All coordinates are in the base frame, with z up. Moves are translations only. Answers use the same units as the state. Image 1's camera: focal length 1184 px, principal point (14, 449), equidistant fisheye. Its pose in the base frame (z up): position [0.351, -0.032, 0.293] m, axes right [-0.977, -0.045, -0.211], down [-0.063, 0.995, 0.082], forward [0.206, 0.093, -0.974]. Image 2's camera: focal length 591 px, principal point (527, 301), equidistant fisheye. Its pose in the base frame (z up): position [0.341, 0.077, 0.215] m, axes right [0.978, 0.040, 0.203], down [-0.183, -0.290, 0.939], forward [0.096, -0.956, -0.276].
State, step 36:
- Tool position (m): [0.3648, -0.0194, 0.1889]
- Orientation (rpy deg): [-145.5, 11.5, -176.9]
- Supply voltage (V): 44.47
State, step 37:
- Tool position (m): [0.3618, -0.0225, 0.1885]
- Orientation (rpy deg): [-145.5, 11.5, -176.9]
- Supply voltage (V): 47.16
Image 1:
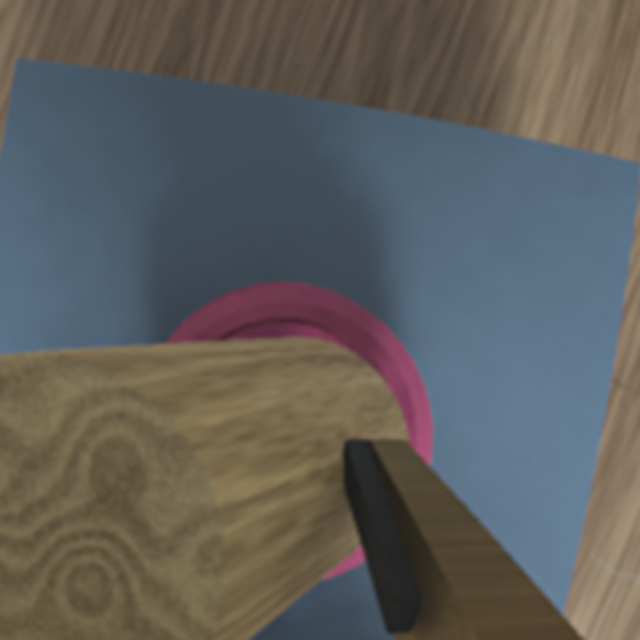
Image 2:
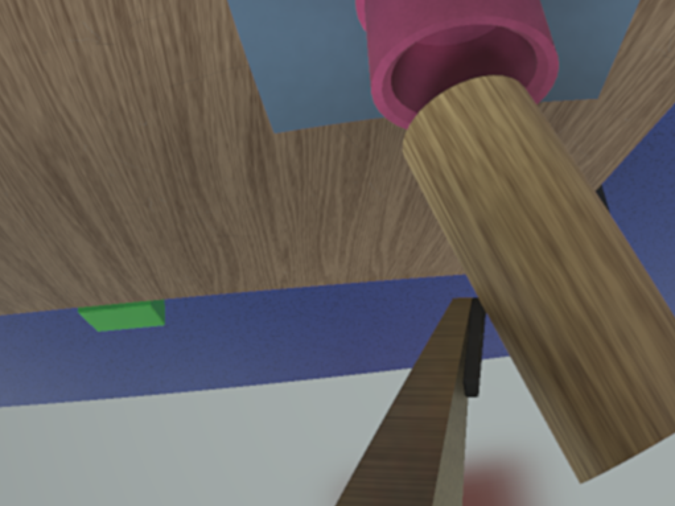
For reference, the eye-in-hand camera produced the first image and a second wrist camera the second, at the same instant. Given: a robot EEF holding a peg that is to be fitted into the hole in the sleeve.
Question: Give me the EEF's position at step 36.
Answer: [0.3648, -0.0194, 0.1889]
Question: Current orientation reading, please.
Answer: [-145.5, 11.5, -176.9]
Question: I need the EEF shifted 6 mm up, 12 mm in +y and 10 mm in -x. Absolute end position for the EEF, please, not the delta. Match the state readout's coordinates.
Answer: [0.3518, -0.0105, 0.1945]
